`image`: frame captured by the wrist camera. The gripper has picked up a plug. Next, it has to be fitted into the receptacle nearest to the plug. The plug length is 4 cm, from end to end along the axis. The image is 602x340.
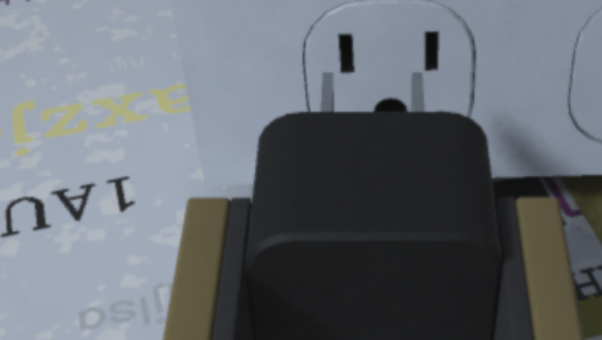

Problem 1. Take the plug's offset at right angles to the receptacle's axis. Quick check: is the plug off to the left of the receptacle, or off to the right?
It's off to the left.
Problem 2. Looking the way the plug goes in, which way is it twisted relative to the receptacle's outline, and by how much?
Clockwise, 2°
